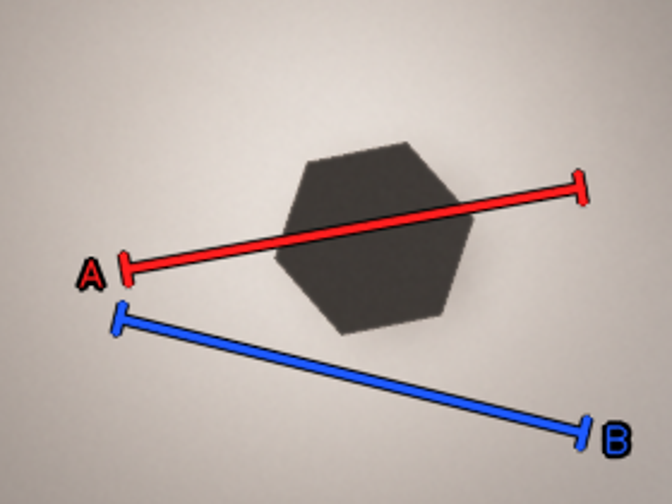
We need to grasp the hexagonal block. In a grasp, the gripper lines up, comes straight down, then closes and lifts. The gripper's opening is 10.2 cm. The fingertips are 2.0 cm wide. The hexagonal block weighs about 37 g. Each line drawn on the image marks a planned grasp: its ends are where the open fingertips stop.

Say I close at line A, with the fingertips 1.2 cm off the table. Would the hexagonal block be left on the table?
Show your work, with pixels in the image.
Open fingertips: [126, 269] and [580, 187]
Way in: clear.
The fingers overlap it by 3.0 cm from their tips.
Width at the pads: 3.8 cm
Once gripped, the pads press on it head-on.
Weight: about 37 g
Center of mass: [376, 238], 0.3 cm horizontally from the middle of where it's gripped
The pads can hold that.
Answer: No.
